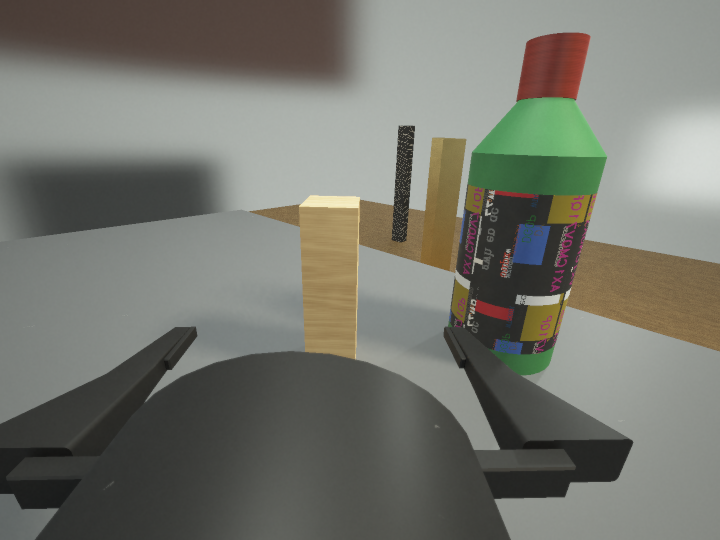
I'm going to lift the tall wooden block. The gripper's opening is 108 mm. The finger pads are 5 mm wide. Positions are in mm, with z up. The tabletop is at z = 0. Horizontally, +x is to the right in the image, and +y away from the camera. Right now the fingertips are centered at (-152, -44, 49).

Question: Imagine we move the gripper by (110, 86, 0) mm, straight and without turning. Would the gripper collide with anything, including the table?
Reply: Yes
